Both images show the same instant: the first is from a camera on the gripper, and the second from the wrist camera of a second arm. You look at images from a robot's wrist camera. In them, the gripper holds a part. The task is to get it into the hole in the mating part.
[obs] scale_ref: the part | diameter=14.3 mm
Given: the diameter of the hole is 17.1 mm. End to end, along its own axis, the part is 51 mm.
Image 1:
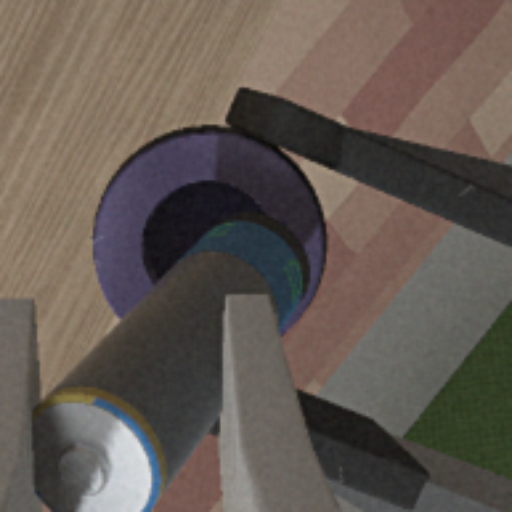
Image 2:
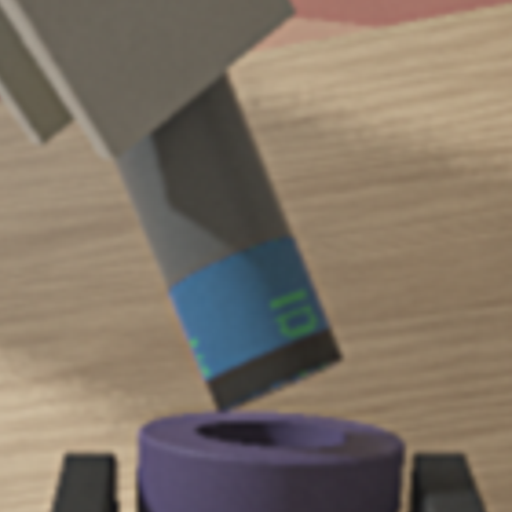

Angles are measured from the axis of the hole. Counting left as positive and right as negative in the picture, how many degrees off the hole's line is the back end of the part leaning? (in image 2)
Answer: 26°
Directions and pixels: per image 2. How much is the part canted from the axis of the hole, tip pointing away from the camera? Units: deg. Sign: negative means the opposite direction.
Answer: -10
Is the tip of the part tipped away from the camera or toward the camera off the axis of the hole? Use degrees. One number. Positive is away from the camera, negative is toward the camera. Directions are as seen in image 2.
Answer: -10
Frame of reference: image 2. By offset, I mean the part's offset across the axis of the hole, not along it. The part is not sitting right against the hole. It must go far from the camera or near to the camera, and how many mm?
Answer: Far from the camera, by 6.3 mm.
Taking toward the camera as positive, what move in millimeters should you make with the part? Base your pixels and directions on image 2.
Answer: -6.3 mm
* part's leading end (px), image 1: [255, 265]
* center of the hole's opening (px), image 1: [207, 246]
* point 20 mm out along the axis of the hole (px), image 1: [205, 254]
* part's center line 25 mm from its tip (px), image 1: [183, 351]
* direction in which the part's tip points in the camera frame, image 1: [0.38, -0.30, 0.88]
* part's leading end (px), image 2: [281, 388]
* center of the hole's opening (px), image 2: [271, 433]
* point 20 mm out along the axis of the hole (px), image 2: [281, 245]
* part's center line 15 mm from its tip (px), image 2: [226, 253]
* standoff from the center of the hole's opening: 5.9 mm
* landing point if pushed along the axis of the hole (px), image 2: [278, 444]
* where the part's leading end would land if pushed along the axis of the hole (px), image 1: [254, 262]
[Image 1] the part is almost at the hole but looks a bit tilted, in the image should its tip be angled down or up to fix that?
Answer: its tip should be angled down.
